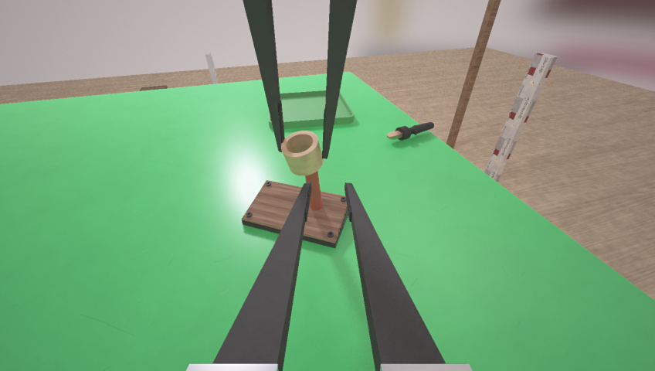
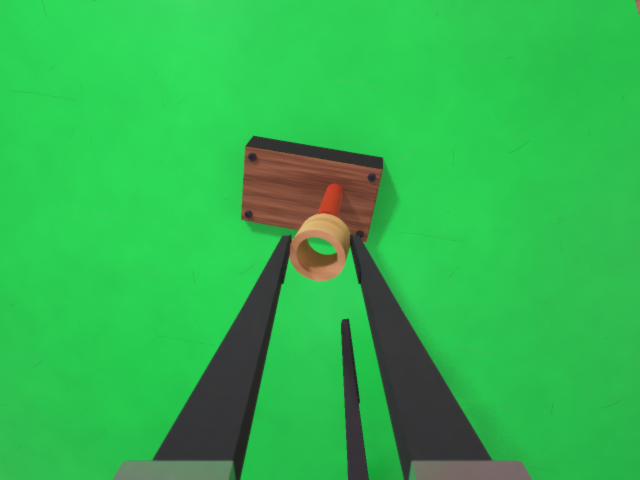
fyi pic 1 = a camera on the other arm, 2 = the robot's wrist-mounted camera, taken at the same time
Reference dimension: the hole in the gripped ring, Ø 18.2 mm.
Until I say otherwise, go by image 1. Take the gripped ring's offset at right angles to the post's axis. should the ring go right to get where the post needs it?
yes
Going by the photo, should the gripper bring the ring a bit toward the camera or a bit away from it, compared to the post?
A bit away from the camera, 7.1 mm.
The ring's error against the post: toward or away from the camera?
Toward
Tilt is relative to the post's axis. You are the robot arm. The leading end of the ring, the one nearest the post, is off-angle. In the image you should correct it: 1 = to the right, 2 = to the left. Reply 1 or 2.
2
